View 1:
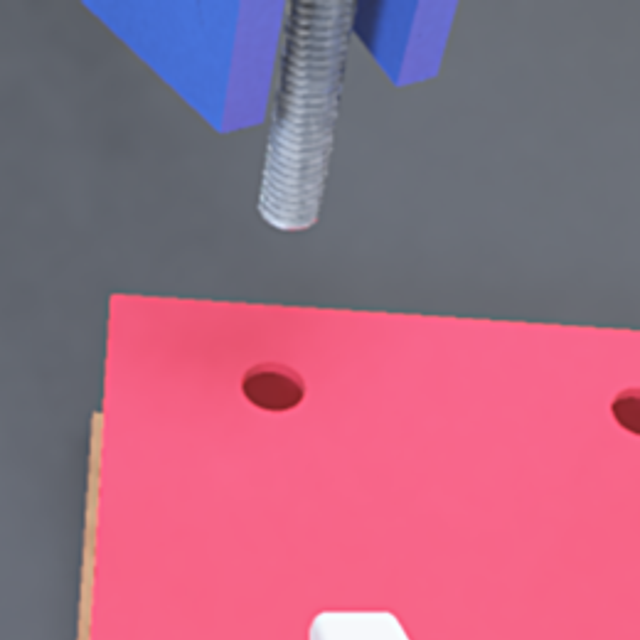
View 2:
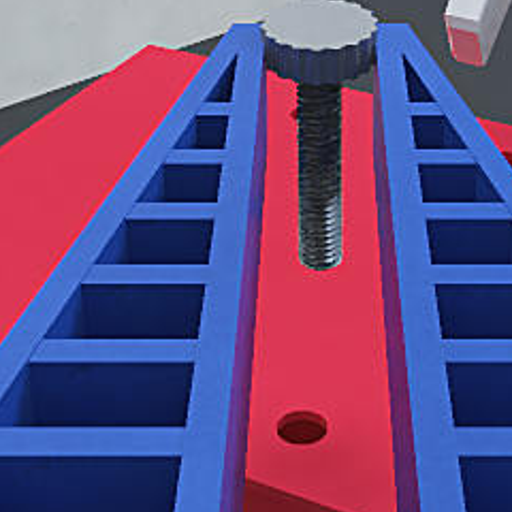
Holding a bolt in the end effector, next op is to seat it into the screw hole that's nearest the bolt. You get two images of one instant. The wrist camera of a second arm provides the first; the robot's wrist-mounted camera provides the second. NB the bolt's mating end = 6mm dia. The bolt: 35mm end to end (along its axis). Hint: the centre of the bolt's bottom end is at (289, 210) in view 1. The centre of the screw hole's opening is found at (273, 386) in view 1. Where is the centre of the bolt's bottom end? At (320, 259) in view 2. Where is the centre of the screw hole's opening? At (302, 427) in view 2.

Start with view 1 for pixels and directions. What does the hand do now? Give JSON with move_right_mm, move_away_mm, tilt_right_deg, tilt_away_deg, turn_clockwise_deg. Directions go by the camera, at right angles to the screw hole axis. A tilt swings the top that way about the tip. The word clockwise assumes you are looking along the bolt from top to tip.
{"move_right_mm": 1.8, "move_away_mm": 1.9, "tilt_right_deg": 1, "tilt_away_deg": -2, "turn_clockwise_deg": 0}
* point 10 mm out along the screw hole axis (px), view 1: (285, 325)
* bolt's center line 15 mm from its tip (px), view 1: (309, 83)
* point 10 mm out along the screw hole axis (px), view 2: (301, 370)
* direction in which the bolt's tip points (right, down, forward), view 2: [0.00, 0.89, 0.46]
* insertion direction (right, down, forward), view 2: [0.00, 0.91, 0.42]
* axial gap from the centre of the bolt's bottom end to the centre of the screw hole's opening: 28.0 mm
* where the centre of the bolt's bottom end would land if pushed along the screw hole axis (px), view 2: (320, 425)
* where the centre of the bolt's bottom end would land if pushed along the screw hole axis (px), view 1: (255, 396)
